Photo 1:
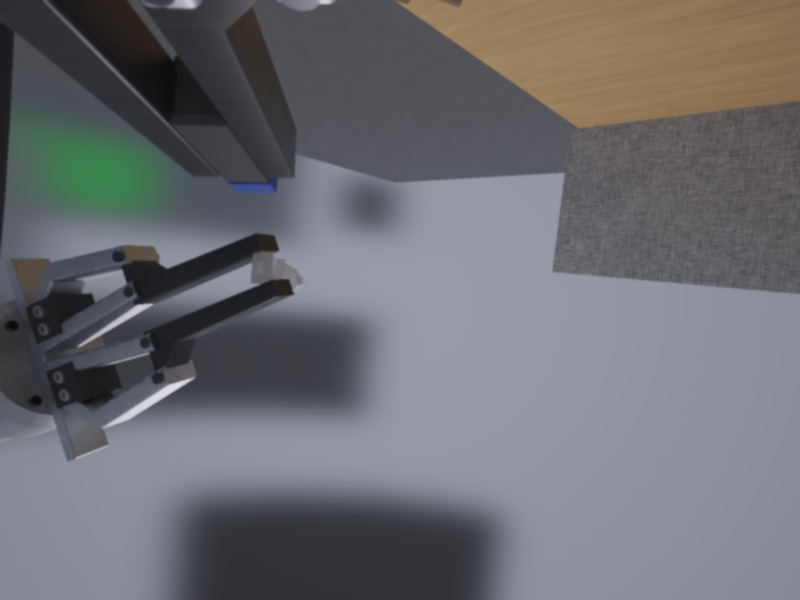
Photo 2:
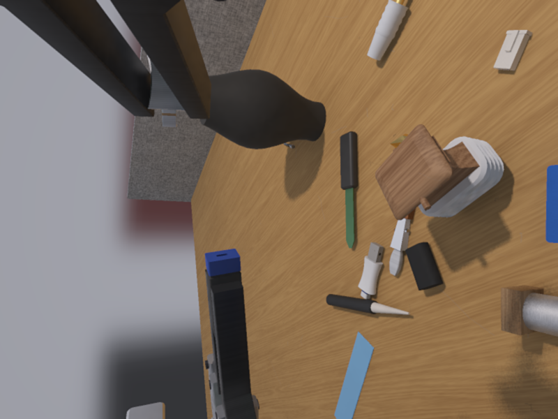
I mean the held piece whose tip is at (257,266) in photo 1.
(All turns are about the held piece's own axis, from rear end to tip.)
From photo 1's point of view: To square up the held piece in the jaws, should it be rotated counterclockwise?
Yes
